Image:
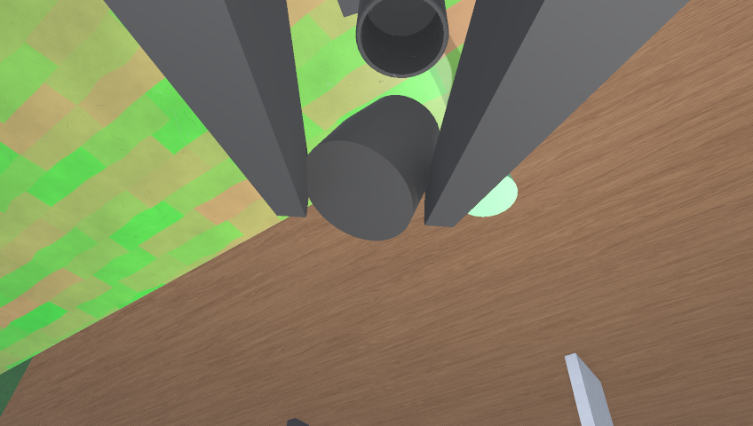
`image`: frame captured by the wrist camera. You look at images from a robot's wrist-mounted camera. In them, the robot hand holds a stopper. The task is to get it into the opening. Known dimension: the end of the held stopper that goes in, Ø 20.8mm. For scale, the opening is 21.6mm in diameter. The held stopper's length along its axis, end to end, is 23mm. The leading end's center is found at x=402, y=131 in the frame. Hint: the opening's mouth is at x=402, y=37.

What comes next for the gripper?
Tilt the stopper's back end 22 degrees to the right and 5 degrees away from the viewer, pivoting on its leading end. Move the stopper 2 mm toward the viewer. Then push it straight in.

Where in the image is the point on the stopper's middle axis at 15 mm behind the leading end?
x=372, y=171

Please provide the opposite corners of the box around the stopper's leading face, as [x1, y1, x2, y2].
[366, 94, 440, 165]

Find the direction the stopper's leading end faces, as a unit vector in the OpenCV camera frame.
[0.40, -0.62, 0.68]

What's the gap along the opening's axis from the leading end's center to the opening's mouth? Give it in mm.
39 mm

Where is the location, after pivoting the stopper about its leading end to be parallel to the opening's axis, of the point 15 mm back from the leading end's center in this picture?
x=402, y=179

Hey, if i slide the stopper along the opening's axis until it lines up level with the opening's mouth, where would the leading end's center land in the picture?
x=401, y=43
